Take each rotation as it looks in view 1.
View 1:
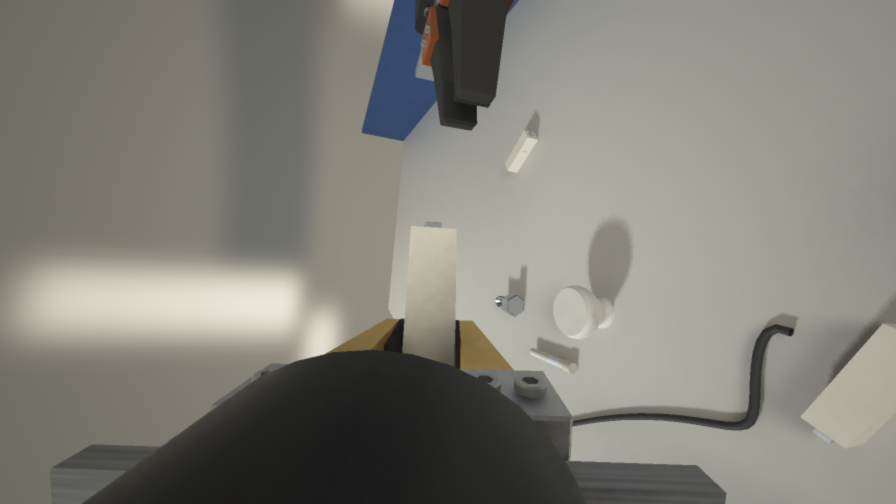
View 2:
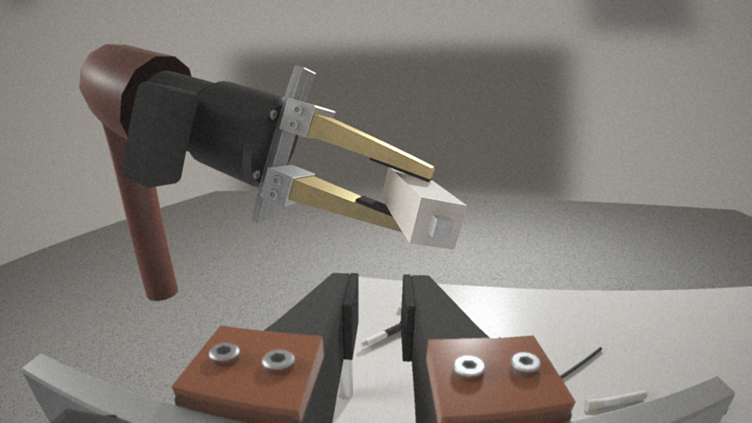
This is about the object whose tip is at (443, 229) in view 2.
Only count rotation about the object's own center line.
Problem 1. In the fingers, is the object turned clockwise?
yes
